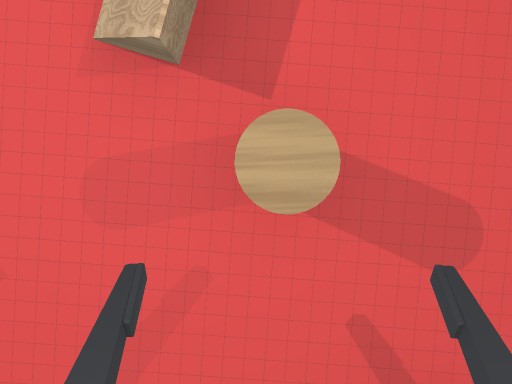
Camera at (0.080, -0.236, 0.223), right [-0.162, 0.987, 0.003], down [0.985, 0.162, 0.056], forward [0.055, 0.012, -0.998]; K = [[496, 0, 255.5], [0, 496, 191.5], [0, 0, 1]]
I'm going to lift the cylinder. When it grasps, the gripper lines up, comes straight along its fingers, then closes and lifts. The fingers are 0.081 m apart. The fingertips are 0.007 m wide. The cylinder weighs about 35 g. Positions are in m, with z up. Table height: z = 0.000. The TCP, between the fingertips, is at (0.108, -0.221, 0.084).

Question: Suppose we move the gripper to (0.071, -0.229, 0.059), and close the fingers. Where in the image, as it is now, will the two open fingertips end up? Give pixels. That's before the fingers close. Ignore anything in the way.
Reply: (156, 140) and (402, 141)

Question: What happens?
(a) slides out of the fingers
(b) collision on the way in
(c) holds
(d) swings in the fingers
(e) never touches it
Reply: c

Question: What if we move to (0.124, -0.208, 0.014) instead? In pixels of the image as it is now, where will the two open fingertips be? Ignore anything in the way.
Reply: (207, 276) and (396, 277)

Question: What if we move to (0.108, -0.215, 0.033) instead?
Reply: (190, 244) and (400, 245)
